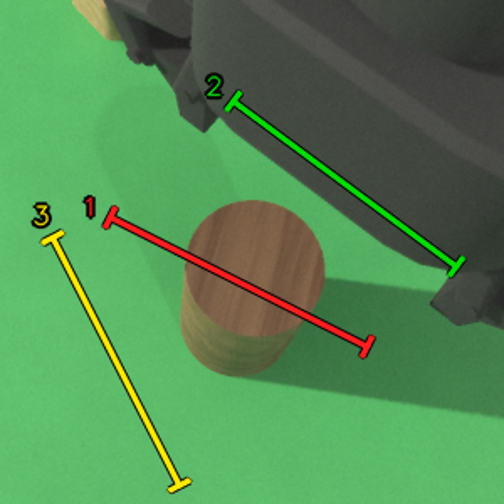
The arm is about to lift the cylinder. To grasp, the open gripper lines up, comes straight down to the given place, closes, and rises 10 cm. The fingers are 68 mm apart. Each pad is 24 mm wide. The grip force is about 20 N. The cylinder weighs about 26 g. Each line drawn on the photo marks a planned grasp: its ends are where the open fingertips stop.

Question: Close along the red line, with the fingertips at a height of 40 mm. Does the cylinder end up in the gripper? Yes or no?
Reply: Yes
